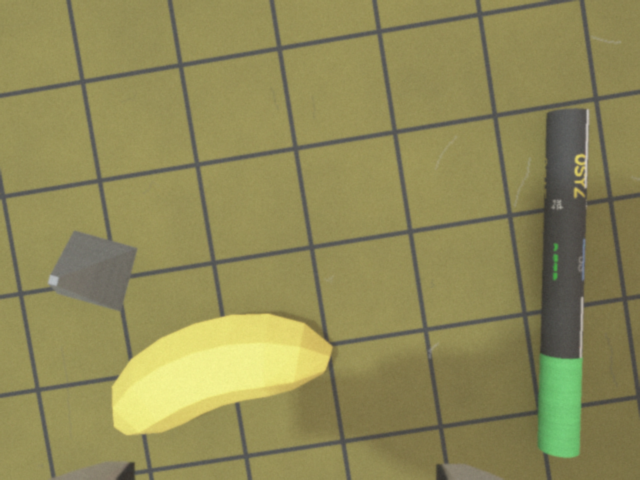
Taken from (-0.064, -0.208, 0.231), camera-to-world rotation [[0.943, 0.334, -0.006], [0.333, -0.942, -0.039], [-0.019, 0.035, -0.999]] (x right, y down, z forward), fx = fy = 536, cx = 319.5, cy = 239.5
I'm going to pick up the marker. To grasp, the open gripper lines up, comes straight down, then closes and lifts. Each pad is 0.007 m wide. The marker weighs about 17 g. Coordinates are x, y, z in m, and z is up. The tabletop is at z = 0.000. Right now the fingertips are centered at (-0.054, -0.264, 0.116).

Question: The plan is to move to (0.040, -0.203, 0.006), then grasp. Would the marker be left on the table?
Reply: No.
